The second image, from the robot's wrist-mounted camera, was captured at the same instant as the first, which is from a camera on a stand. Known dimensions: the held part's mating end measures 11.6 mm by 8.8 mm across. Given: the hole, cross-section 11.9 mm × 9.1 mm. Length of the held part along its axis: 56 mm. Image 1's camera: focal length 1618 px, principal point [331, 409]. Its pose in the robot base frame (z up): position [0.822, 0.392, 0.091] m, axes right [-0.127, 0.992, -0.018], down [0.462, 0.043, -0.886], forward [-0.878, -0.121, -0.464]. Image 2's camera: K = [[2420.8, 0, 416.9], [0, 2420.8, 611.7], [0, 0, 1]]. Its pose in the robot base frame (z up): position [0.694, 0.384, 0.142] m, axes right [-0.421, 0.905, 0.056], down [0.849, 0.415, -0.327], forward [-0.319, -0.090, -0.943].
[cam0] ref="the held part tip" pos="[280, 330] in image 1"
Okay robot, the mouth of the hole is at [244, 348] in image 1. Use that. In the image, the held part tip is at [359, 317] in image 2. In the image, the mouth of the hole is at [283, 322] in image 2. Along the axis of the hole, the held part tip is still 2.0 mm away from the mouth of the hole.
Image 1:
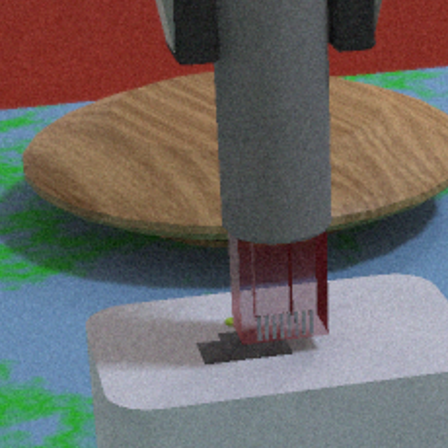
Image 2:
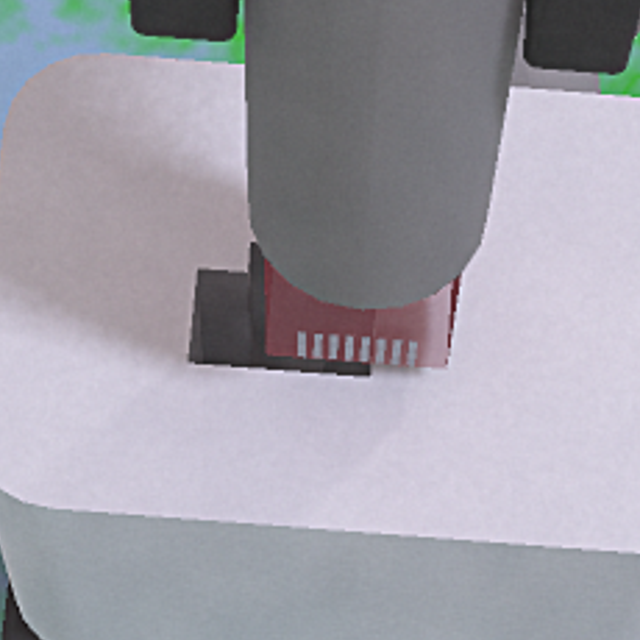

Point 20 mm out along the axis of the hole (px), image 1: [237, 206]
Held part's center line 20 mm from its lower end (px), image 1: [275, 187]
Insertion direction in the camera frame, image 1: [0.02, 0.89, 0.46]
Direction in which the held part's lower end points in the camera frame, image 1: [0.02, 0.89, 0.46]
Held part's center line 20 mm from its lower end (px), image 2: [371, 161]
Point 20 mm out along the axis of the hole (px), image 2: [284, 169]
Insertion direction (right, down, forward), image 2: [-0.06, 0.33, 0.94]
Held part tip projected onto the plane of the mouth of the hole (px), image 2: [358, 331]
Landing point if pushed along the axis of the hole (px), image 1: [280, 344]
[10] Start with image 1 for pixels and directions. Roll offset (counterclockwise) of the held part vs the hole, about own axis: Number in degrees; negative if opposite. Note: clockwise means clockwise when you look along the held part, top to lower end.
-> 0.0
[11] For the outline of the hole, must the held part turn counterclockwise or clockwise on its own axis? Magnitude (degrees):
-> 0.0°
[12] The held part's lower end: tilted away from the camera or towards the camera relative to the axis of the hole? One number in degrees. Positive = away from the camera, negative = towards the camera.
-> 0.0
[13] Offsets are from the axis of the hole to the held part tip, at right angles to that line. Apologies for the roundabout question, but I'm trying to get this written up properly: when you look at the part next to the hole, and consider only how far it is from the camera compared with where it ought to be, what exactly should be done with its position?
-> Move it closer to the camera
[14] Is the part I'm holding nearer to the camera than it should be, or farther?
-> It's farther than it should be.
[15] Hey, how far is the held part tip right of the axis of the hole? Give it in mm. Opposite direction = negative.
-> +5
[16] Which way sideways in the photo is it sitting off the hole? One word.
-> right
